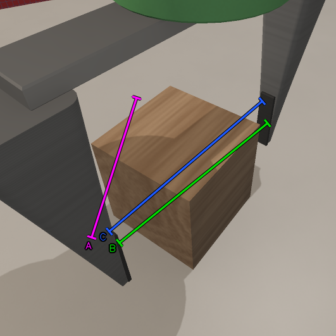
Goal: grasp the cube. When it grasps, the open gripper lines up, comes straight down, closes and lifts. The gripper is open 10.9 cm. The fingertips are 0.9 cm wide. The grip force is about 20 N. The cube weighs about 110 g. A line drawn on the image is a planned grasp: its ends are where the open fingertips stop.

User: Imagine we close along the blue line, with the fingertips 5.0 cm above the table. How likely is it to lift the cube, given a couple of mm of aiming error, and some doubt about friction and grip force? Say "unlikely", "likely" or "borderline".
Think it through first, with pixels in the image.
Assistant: Open fingertips: [109, 231] and [262, 101]
Way in: clear.
The fingers overlap it by 0.7 cm from their tips.
Width at the pads: 5.7 cm
Once gripped, the pads press on it about 5° from head-on.
Weight: about 110 g
Center of mass: [181, 173], 1.2 cm horizontally from the middle of where it's gripped
The pads can hold that.
Answer: likely
